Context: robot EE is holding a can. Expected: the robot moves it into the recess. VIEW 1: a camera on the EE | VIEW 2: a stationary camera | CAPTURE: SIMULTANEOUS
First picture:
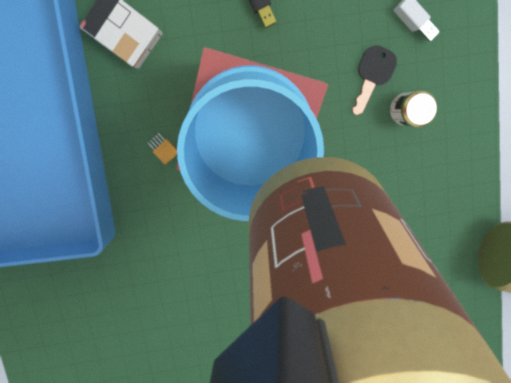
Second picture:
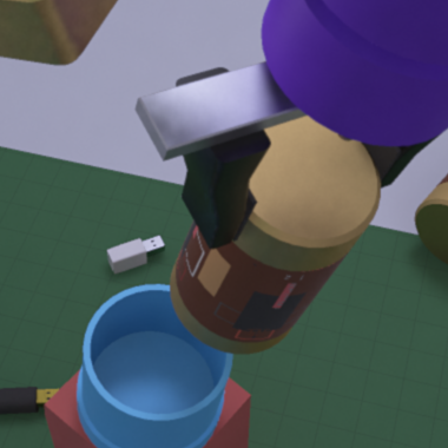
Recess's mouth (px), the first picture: (250, 154)
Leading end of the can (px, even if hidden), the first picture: (317, 218)
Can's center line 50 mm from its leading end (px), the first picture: (346, 313)
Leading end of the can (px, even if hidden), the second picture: (234, 294)
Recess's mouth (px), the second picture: (158, 349)
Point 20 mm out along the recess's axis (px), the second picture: (162, 328)
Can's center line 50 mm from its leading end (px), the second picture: (268, 234)
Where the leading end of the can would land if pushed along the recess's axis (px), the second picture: (226, 319)
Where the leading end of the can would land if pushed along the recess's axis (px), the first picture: (309, 197)

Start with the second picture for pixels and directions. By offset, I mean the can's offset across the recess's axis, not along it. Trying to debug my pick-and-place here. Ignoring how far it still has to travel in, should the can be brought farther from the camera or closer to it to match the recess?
Closer

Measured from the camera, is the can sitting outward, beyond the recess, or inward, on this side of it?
Outward

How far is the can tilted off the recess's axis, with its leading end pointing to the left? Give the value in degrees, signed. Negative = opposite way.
6

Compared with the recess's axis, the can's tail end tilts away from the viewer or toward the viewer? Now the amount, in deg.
Toward, 1°

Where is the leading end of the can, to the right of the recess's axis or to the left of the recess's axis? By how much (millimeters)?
Right, 23.9 mm

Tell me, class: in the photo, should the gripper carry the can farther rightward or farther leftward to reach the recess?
It should carry it farther leftward.

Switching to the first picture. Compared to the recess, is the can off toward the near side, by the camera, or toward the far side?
Toward the far side, 24.9 mm.

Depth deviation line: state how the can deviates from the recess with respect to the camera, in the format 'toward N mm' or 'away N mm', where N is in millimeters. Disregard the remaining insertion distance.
away 24.9 mm
